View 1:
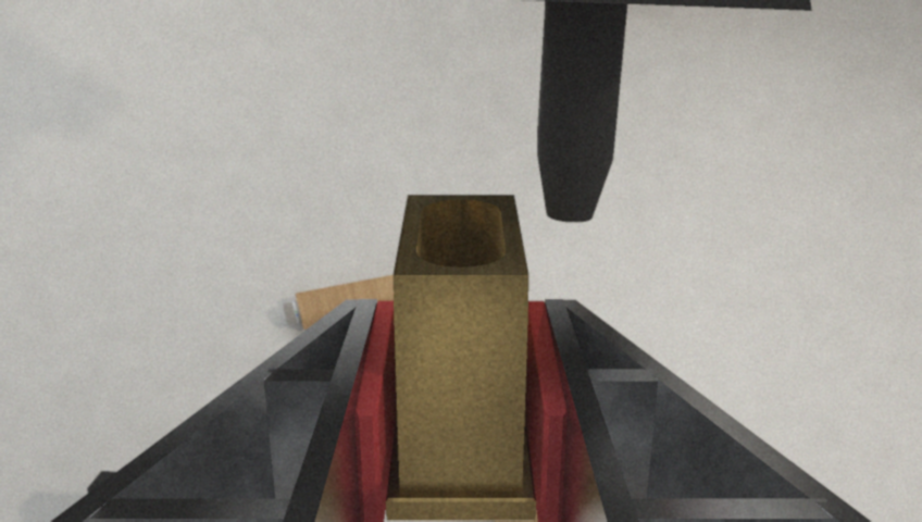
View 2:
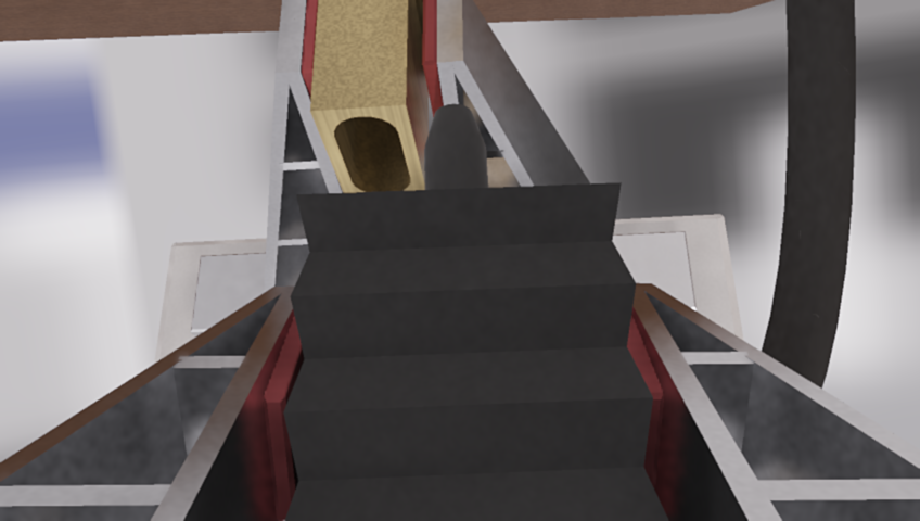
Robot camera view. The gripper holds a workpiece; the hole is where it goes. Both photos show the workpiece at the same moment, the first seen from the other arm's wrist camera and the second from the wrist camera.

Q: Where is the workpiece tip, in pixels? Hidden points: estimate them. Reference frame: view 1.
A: (568, 205)
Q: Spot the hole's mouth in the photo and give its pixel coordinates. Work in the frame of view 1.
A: (461, 229)
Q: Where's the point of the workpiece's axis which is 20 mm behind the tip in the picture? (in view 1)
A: (580, 39)
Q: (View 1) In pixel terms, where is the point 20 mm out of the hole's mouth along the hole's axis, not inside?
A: (461, 56)
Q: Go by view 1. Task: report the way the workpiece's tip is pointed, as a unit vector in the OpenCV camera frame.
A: [-0.03, 0.94, 0.35]
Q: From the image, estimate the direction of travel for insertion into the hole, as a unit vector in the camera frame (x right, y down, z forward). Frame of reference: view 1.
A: [0.00, 0.93, 0.38]
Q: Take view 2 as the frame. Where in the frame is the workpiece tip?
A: (453, 132)
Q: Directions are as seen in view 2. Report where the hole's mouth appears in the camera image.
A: (374, 158)
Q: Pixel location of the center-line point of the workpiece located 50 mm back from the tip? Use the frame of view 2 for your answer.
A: (468, 464)
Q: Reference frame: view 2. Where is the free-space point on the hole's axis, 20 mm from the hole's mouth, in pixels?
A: (369, 273)
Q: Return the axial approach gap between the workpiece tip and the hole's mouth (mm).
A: 0.7 mm
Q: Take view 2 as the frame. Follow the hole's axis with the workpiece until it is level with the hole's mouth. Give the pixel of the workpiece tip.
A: (453, 128)
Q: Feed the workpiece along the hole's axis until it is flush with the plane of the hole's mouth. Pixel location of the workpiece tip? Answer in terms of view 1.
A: (568, 210)
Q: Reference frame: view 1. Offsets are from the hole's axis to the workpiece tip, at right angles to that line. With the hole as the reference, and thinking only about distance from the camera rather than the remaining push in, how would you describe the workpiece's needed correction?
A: Closer to the camera
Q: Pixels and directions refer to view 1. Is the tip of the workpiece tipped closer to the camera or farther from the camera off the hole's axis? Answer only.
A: closer
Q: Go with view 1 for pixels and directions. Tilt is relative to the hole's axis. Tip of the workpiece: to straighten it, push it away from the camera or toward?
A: Away
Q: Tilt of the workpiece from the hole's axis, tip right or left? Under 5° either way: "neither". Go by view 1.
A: neither
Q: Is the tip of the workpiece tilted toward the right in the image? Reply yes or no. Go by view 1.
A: no
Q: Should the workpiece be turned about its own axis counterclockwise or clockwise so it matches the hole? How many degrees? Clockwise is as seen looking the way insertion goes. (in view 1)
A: counterclockwise, 5°
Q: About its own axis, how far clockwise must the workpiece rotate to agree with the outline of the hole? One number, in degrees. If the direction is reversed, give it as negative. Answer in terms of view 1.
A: -5
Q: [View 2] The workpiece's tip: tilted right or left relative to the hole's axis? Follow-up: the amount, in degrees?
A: left, 1°
